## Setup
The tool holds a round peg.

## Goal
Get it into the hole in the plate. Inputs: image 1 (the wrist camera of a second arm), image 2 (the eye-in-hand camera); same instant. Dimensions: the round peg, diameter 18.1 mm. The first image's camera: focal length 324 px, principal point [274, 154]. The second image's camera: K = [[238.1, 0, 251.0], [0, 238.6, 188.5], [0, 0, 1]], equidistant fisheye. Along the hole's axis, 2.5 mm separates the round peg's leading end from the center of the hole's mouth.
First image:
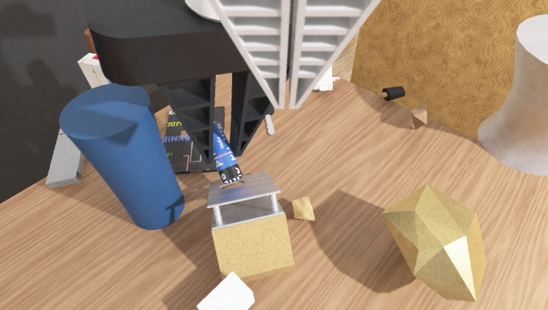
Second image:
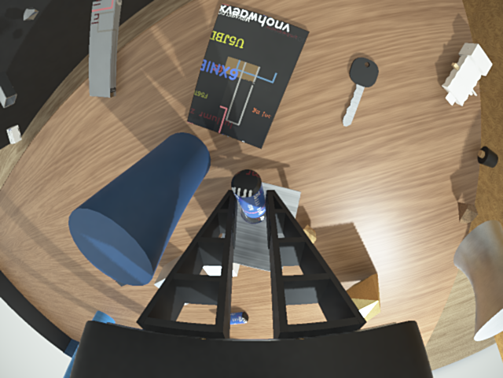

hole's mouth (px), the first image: [231, 184]
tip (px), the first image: [234, 181]
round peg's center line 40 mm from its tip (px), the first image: [215, 138]
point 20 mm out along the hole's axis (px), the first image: [227, 162]
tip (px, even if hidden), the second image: [256, 211]
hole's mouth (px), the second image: [253, 210]
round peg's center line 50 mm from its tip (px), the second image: [246, 184]
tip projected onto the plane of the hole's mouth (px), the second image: [256, 211]
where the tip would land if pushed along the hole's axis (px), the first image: [234, 184]
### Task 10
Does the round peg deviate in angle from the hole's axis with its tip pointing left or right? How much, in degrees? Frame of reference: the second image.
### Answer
right, 8°
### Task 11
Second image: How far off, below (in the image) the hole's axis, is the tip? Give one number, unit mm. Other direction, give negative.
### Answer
+1.1
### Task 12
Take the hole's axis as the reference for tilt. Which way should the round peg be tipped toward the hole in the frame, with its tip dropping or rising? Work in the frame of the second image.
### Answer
rising
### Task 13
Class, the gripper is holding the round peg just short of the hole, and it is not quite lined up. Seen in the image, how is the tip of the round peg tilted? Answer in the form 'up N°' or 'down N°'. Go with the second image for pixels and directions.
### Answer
down 19°
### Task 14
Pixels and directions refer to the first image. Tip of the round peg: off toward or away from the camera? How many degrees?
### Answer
Toward, 16°
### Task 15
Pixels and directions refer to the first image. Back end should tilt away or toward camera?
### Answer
toward
